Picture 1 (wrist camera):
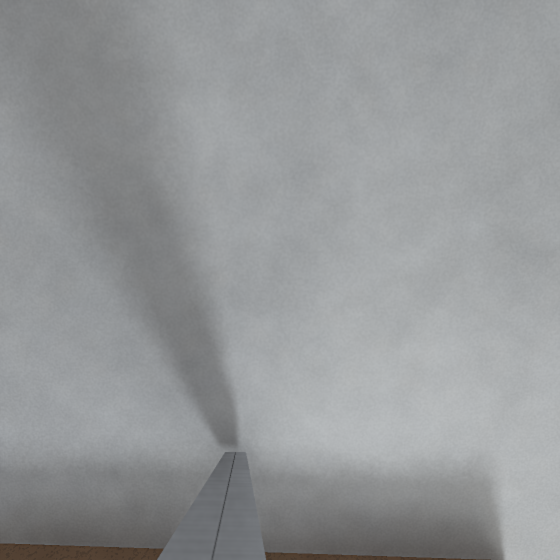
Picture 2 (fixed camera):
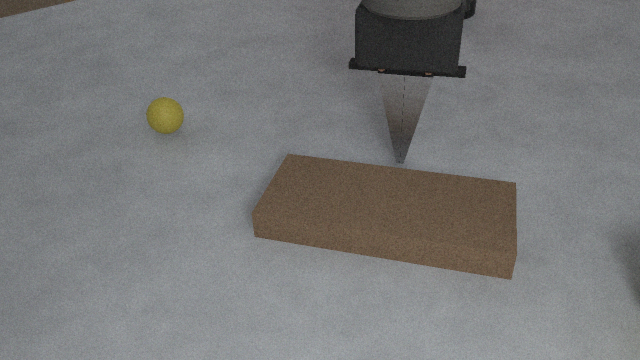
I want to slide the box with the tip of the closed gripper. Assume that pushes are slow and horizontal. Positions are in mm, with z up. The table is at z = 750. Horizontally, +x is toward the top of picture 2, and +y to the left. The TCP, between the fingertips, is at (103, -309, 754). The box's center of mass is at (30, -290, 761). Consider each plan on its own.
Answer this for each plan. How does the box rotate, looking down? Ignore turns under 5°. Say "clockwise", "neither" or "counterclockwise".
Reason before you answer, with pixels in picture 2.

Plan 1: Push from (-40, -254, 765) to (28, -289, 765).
Center of mass: (386, 209)
Path: (338, 276) to (385, 207)
The line of the push goes through the center of mass.
That leaves almost no lever to turn it.
Answer: neither

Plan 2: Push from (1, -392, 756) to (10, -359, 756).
Center of mass: (386, 209)
Path: (541, 238) to (488, 230)
Looking along the push, its line passes 1 mm left of the center of mass.
That leaves almost no lever to turn it.
Answer: neither

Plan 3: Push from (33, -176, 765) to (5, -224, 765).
Center of mass: (386, 209)
Path: (227, 206) to (292, 229)
Looking along the push, its line passes 54 mm right of the center of mass.
Pushing on the right turns it counterclockwise.
Answer: counterclockwise

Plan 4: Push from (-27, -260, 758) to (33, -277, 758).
Center of mass: (386, 209)
Path: (348, 270) to (368, 210)
Looking along the push, its line passes 13 mm left of the center of mass.
Pushing on the left turns it clockwise.
Answer: clockwise

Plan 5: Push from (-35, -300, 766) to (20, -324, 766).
Center of mass: (386, 209)
Path: (413, 268) to (437, 211)
Looking along the push, its line passes 35 mm right of the center of mass.
Pushing on the right turns it counterclockwise.
Answer: counterclockwise

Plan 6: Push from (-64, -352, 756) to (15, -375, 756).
Center of mass: (386, 209)
Path: (509, 313) to (509, 225)
Looking along the push, its line passes 85 mm right of the center of mass.
Pushing on the right turns it counterclockwise.
Answer: counterclockwise

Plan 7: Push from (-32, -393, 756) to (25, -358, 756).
Center of mass: (386, 209)
Path: (560, 272) to (482, 217)
Looking along the push, its line passes 55 mm right of the center of mass.
Pushing on the right turns it counterclockwise.
Answer: counterclockwise
